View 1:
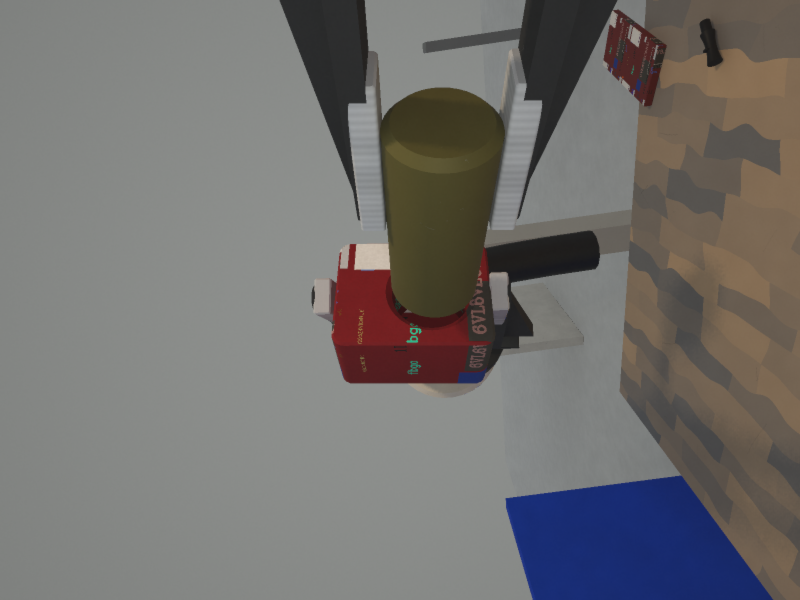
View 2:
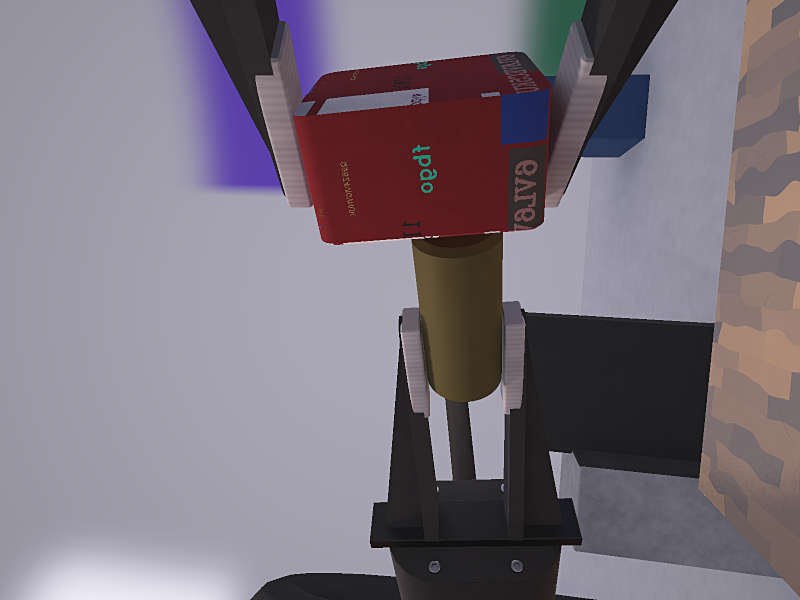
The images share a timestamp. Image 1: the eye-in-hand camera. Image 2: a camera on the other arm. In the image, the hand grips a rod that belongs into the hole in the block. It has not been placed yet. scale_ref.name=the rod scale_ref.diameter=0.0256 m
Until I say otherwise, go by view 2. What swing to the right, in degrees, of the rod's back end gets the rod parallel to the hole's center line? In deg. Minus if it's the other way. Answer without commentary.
0
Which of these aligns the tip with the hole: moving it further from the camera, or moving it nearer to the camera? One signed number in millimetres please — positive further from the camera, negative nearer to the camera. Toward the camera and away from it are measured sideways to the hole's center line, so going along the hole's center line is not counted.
-5.2
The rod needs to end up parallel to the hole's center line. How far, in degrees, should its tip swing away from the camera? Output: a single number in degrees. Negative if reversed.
2
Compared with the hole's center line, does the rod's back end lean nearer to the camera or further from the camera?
further
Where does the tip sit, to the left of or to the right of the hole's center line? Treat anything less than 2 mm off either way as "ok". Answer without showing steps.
ok
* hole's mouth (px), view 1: x=431, y=290
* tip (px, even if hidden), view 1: x=433, y=284
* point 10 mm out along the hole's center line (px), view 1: x=432, y=272
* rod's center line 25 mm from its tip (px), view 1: x=436, y=231
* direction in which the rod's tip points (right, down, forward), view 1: [0.03, 0.53, 0.85]
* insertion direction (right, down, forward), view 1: [0.03, 0.55, 0.83]
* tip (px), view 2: x=456, y=227
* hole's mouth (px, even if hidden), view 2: x=453, y=198
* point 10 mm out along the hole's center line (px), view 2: x=455, y=233
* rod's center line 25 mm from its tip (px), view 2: x=459, y=298
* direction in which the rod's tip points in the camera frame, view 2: [-0.12, -0.79, -0.60]
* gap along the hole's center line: 11.0 mm
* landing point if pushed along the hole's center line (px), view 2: x=454, y=190
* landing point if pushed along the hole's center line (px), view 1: x=432, y=303
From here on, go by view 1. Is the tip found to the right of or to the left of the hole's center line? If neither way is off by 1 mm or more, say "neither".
neither
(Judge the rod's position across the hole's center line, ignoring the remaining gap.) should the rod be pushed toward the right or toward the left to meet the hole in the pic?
toward the left
